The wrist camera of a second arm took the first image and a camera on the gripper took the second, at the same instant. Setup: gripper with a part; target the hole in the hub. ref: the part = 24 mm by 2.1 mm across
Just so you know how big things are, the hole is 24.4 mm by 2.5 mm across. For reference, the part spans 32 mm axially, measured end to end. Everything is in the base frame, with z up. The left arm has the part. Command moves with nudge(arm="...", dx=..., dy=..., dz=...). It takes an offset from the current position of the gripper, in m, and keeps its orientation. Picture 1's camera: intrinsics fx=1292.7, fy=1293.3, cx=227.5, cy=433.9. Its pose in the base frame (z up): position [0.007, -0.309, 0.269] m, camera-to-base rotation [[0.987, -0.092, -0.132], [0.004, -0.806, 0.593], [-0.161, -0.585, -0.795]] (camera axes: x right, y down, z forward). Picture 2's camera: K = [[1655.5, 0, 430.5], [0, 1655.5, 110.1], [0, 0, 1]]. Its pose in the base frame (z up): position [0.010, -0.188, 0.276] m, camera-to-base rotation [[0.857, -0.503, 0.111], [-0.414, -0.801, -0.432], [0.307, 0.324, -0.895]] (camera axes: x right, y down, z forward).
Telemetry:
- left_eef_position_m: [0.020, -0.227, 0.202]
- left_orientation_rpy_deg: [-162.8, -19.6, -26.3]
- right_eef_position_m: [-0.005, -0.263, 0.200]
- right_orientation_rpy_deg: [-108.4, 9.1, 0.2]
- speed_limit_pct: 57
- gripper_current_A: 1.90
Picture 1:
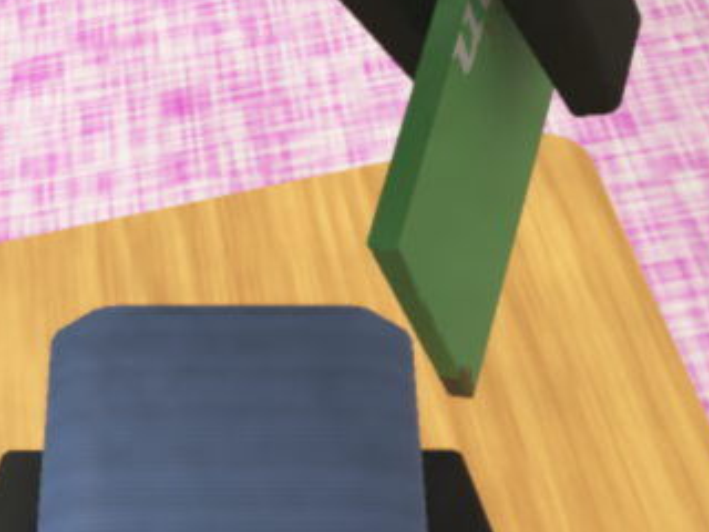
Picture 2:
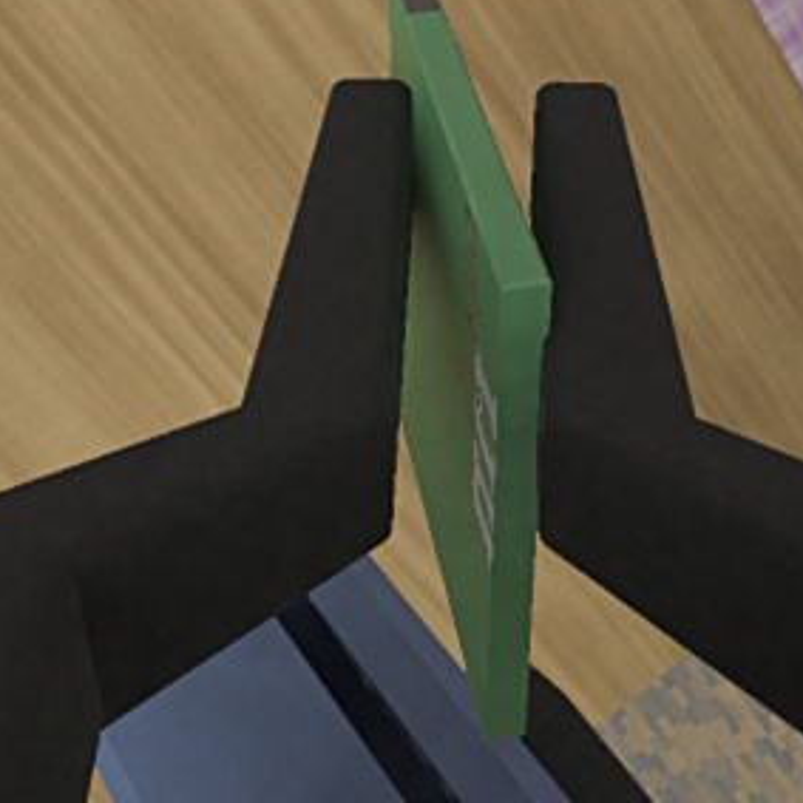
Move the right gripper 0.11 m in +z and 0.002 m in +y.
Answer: nudge(arm="right", dx=0.000, dy=0.002, dz=0.110)
